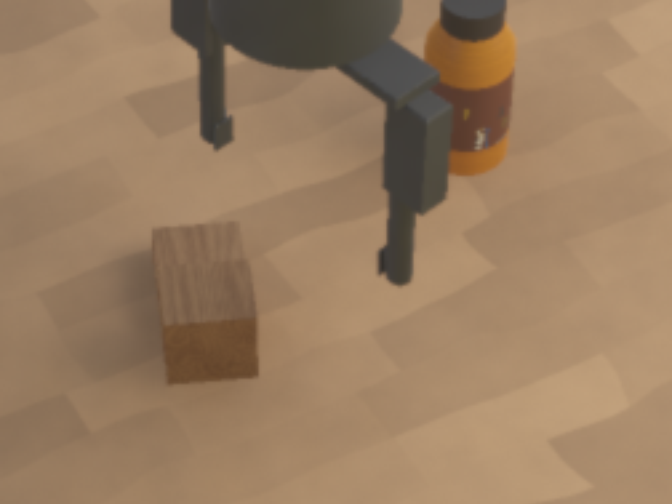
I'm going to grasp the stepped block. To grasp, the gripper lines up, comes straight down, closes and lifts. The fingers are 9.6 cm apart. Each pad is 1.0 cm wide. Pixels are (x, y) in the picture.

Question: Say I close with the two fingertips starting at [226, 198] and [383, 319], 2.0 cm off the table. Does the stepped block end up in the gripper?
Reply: No.
